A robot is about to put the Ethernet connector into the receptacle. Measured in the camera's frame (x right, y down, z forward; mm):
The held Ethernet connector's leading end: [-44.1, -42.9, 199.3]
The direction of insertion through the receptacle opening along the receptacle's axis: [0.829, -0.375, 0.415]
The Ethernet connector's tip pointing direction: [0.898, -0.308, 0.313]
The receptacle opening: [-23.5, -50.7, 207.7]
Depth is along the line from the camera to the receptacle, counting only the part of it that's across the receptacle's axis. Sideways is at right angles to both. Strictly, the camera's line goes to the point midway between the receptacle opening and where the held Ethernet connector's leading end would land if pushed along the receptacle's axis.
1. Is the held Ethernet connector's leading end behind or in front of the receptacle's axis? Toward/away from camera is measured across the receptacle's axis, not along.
Behind
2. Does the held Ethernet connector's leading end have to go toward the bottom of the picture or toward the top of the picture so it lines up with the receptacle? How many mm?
Down, 0.9 mm
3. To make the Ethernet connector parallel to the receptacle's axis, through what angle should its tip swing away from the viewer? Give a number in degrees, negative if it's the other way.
7
